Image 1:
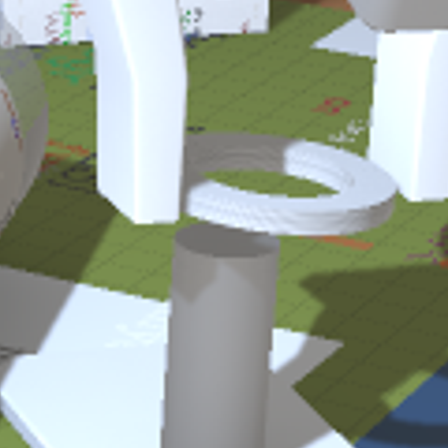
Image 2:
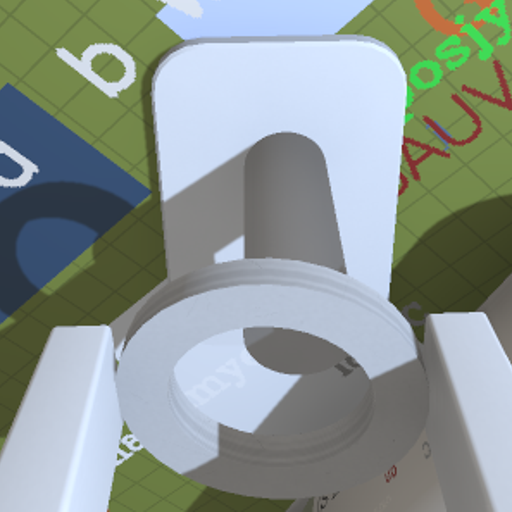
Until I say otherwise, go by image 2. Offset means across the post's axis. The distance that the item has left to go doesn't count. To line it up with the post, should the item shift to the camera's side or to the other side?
the other side

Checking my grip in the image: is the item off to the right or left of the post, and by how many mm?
Left, 5 mm

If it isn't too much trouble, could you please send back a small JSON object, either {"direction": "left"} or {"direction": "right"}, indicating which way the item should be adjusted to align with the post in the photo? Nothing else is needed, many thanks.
{"direction": "right"}

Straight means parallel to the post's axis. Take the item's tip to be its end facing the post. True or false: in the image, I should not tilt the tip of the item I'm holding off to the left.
False
